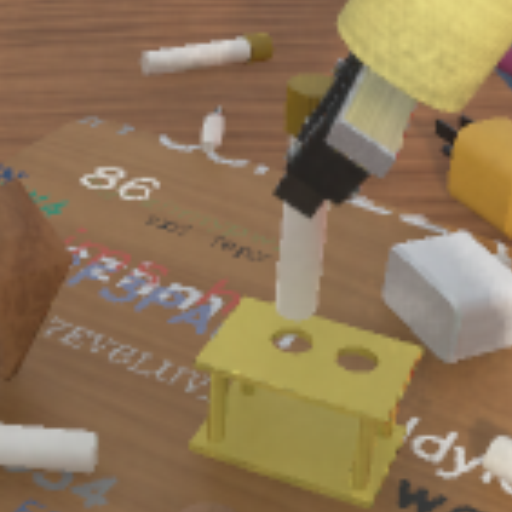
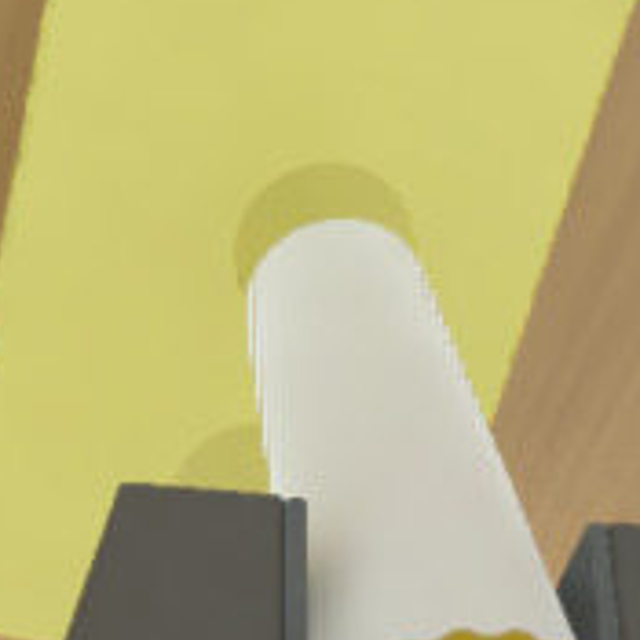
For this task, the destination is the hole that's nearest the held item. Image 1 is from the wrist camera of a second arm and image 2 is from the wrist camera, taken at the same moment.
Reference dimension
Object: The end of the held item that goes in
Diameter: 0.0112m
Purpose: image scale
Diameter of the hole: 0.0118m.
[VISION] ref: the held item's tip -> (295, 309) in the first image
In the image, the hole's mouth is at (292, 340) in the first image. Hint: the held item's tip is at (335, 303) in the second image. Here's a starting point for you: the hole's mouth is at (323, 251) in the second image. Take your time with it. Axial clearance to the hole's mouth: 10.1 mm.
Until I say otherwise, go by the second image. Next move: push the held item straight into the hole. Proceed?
Yes. It's lined up and straight, so push it straight in.
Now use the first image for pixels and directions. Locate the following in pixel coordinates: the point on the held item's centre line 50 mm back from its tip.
(311, 139)
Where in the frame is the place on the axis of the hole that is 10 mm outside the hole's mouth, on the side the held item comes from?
(295, 309)
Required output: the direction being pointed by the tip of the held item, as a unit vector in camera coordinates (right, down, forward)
[0.02, 0.78, 0.63]
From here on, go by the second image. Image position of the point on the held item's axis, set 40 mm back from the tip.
(423, 623)
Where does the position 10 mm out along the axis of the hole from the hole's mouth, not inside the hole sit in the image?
(338, 305)
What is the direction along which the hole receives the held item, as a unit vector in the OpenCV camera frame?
[0.04, -0.51, 0.86]
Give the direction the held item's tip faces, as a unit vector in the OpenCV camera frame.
[0.04, -0.51, 0.86]
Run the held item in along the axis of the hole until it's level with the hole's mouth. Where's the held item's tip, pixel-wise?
(320, 249)
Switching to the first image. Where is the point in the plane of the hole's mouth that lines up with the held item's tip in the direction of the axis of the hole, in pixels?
(291, 340)
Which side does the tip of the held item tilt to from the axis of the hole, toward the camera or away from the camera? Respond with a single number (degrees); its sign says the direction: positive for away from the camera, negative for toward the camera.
0
